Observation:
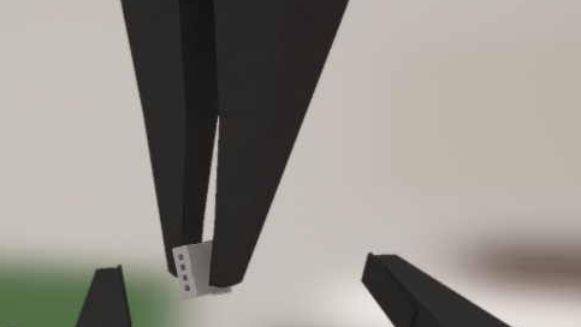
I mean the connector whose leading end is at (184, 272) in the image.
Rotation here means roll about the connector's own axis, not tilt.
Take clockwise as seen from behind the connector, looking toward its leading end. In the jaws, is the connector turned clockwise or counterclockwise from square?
Clockwise
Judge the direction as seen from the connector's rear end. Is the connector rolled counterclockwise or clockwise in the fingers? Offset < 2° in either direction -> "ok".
Clockwise
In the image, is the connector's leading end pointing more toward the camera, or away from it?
Toward
